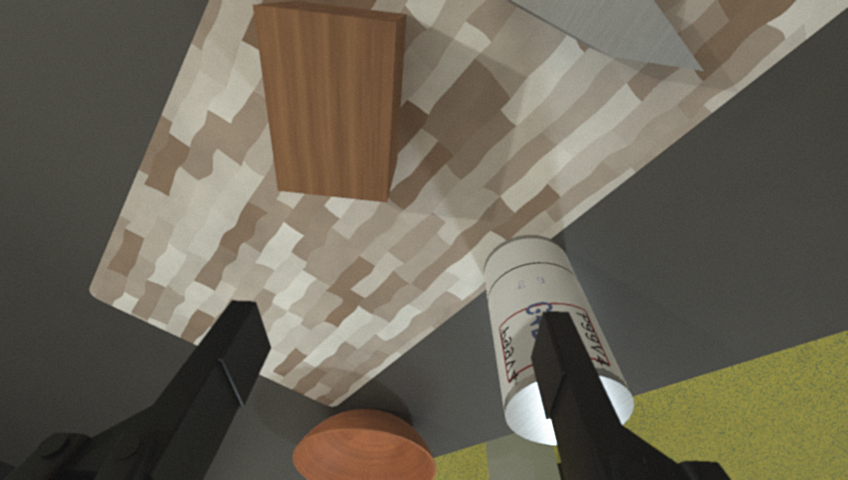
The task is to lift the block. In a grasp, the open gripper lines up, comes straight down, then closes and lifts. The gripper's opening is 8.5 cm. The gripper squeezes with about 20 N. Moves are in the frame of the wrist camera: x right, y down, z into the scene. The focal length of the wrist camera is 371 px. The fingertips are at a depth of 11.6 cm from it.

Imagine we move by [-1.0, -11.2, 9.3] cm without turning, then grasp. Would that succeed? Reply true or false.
false

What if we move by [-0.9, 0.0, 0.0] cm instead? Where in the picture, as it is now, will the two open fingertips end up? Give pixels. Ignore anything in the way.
[234, 325] and [505, 335]

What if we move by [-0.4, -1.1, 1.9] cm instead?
[274, 284] and [508, 292]

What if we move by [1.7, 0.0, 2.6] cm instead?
[338, 309] and [560, 317]

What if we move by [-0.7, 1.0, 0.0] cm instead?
[242, 355] and [513, 365]

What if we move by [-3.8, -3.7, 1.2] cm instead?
[170, 209] and [414, 216]

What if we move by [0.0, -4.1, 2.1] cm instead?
[289, 203] and [518, 209]

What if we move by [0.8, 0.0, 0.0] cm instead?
[289, 325] and [561, 335]

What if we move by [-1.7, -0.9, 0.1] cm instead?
[212, 295] and [479, 304]
